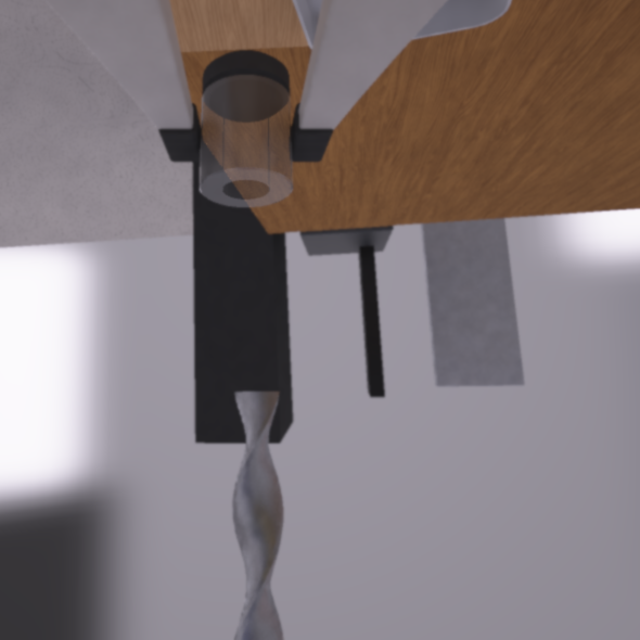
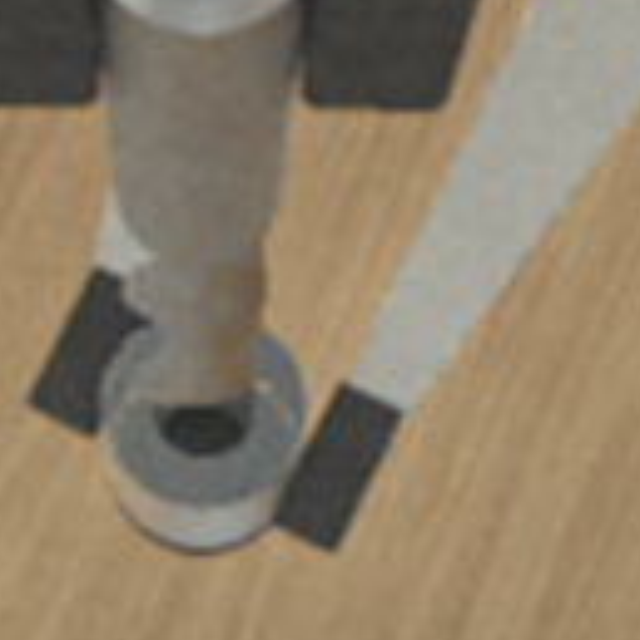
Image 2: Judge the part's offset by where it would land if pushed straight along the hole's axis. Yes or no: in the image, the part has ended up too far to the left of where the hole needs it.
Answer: Yes
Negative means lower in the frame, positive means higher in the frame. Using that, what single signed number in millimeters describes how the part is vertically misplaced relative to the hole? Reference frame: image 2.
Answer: -8.6 mm
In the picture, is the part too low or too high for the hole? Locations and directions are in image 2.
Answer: It's too low in the picture.
